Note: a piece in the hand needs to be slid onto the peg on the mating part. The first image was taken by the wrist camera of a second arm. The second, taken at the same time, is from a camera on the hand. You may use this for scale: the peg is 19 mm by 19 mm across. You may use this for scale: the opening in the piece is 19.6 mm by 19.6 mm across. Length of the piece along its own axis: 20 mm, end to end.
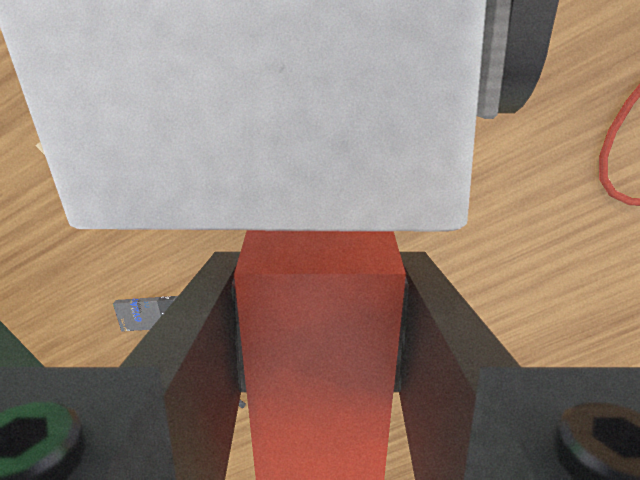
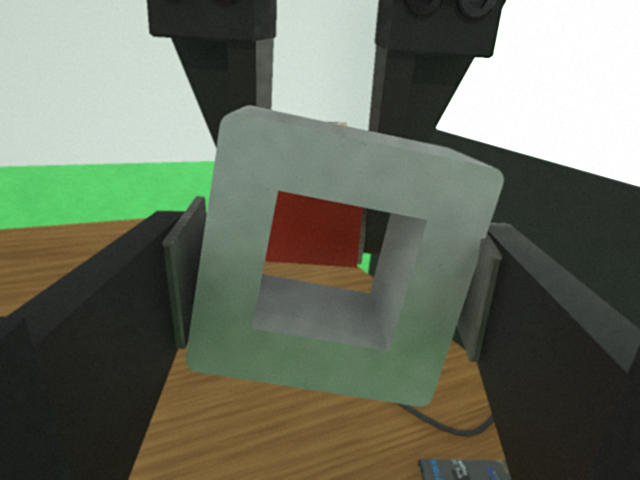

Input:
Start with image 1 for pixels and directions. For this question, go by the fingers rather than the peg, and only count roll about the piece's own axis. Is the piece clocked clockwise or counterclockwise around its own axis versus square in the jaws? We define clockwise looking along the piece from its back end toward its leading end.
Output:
Clockwise

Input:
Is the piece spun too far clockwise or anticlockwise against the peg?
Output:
clockwise

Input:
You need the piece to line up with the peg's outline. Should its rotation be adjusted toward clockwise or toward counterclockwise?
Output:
It should be adjusted toward counterclockwise.

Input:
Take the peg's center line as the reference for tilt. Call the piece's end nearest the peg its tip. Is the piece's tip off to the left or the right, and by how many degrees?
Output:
The right, 4°

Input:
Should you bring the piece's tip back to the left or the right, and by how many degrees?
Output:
The left, 4°

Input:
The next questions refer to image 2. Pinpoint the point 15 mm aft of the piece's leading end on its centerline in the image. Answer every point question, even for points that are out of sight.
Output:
[334, 263]

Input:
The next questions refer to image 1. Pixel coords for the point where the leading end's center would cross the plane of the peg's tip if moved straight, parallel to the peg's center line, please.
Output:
[294, 233]

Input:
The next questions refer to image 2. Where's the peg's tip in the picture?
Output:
[311, 217]

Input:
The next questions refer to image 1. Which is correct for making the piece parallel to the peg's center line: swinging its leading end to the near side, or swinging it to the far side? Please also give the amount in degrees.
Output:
Far side, 1 degree

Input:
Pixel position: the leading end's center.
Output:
[292, 161]

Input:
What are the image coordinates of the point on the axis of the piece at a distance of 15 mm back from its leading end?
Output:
[278, 22]

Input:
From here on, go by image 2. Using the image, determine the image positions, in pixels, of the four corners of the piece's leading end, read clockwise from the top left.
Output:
[240, 103], [458, 149], [401, 340], [208, 307]

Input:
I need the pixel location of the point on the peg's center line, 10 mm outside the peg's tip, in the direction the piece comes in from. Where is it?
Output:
[309, 231]

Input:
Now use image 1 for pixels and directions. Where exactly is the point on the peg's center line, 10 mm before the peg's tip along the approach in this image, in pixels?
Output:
[319, 158]

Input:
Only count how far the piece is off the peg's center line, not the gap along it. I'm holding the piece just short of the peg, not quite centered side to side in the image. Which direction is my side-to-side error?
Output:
Leftward.

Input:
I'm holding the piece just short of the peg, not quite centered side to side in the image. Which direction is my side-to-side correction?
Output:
Rightward.

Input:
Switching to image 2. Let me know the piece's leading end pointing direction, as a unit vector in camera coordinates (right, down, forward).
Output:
[-0.04, -0.31, 0.95]

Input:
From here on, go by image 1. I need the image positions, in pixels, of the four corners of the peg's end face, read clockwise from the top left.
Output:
[254, 201], [385, 201], [405, 274], [234, 274]

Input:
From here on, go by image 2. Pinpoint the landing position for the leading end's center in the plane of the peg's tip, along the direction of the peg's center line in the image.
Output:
[328, 218]

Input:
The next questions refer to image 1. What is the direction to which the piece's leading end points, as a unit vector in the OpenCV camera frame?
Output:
[0.07, 0.88, 0.47]

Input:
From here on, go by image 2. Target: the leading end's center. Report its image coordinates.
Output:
[328, 232]

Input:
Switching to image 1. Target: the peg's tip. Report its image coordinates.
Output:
[319, 233]
